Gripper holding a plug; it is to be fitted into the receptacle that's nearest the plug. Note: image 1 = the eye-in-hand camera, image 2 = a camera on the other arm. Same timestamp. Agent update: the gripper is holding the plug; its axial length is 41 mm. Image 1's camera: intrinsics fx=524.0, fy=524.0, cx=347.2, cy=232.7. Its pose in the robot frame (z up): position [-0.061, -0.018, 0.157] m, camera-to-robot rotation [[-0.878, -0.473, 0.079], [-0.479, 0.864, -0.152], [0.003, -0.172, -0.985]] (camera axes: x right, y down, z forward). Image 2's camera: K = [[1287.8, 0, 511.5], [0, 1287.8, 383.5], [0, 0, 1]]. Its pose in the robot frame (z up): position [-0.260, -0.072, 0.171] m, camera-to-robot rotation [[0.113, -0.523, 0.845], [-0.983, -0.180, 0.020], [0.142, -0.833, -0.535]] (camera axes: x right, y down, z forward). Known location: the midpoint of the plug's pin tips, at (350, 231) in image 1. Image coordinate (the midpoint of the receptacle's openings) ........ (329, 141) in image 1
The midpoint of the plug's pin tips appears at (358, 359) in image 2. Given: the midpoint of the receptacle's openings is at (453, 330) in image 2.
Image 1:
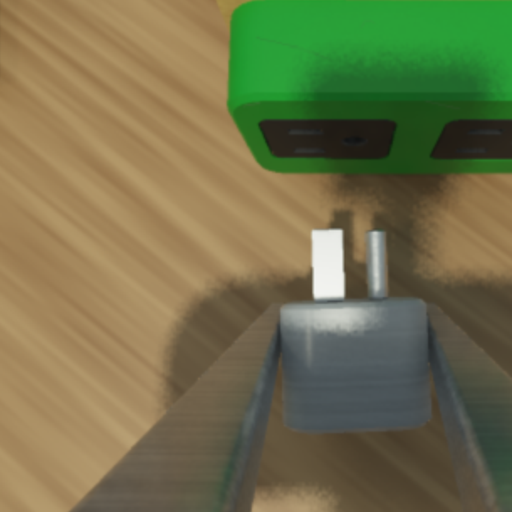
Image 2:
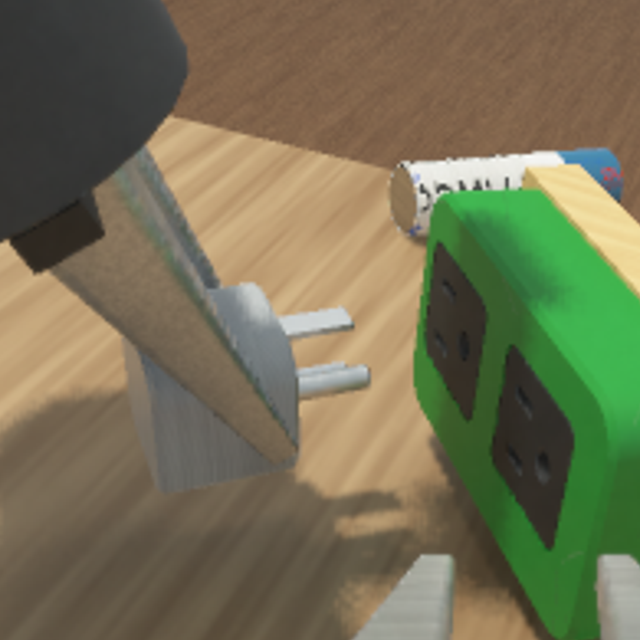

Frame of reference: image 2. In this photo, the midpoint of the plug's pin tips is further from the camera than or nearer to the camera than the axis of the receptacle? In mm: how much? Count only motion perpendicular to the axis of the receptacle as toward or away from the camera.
3.1 mm nearer

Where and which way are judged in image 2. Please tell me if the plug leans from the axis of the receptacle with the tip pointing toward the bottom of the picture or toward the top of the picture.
Up

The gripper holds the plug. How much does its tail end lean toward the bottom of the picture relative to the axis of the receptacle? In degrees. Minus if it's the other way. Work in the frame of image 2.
4.9
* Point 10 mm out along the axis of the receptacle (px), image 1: (328, 182)
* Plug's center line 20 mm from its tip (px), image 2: (255, 377)
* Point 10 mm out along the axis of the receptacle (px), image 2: (405, 333)
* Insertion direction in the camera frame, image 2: [0.92, -0.09, 0.39]
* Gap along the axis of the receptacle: 21.0 mm
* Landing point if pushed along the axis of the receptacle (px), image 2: (460, 350)
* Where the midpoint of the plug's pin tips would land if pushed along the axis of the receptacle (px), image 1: (349, 144)

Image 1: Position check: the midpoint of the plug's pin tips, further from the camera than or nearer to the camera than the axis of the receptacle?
Further

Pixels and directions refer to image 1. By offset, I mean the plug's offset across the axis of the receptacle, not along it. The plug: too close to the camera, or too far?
Too far
